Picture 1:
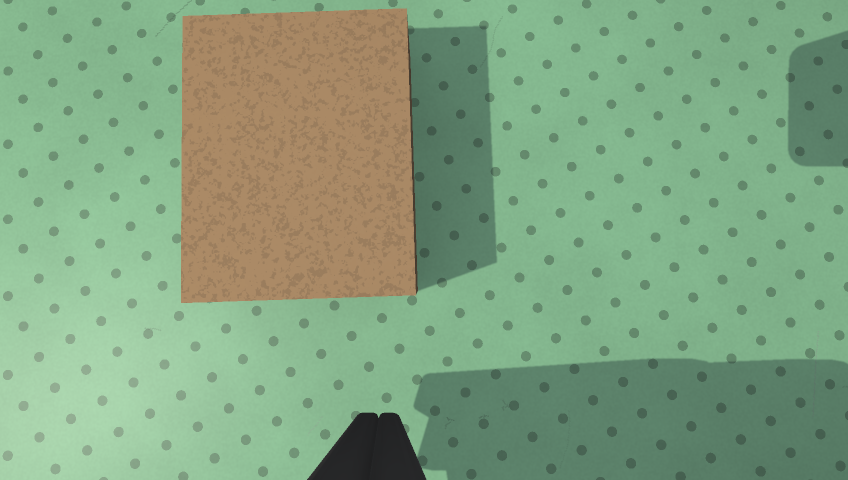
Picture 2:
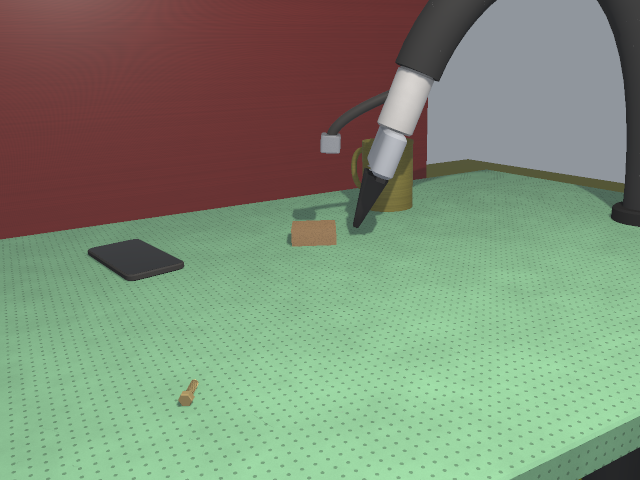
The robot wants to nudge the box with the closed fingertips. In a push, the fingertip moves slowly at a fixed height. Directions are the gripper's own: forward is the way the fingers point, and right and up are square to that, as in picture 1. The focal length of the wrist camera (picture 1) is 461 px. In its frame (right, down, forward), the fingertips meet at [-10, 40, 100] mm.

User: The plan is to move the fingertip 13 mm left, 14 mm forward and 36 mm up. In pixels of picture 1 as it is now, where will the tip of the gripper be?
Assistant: [323, 247]

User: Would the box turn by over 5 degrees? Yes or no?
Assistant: No

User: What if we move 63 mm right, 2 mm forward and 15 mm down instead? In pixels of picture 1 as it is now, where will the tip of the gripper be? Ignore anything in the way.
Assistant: [656, 475]
